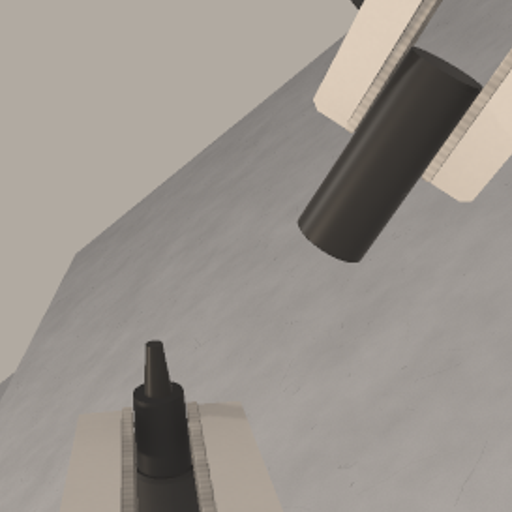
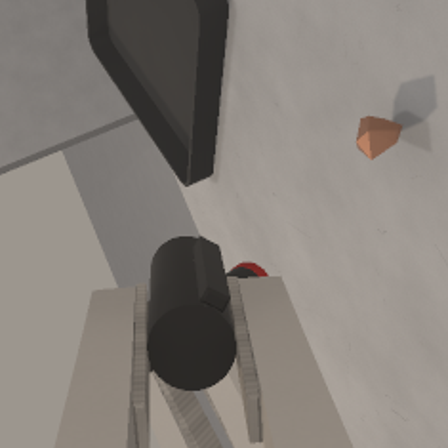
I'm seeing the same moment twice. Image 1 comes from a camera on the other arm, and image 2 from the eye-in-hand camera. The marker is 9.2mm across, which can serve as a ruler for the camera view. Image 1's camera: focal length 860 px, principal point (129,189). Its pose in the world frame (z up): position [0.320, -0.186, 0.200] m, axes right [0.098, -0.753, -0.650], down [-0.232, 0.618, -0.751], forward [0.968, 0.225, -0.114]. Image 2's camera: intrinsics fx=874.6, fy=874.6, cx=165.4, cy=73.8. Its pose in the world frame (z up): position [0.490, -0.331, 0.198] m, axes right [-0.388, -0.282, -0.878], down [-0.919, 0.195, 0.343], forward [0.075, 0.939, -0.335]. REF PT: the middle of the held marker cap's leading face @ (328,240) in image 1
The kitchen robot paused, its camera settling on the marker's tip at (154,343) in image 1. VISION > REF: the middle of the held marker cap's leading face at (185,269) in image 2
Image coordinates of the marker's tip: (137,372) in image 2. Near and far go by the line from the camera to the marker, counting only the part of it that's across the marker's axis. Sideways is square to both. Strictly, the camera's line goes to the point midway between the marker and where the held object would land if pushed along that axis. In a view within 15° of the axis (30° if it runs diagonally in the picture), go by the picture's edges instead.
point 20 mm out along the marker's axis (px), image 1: (143,223)
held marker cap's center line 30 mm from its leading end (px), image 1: (427,95)
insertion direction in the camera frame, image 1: [0.09, 0.97, 0.22]
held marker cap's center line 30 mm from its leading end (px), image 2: (190,333)
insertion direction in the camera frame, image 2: [0.55, -0.16, 0.82]
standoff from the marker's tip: 10 mm
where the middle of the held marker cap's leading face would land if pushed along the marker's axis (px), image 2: (212,252)
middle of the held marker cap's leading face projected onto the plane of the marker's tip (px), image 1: (330,292)

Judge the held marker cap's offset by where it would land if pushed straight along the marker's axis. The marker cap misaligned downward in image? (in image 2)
No

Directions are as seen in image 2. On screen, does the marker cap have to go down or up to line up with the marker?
Down

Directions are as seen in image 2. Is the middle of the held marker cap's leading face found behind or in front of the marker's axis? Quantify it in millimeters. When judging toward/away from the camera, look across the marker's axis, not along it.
in front, 34 mm

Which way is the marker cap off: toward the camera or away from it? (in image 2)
Toward the camera, 34 mm.

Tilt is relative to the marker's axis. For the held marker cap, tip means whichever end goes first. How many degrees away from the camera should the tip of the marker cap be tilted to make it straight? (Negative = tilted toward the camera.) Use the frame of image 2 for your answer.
-29°

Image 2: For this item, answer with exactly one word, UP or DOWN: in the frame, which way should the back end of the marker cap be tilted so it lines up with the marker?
UP

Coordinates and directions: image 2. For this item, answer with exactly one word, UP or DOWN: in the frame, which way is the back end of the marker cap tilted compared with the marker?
DOWN

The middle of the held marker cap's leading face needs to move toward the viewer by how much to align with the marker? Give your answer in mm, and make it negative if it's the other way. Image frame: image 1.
20
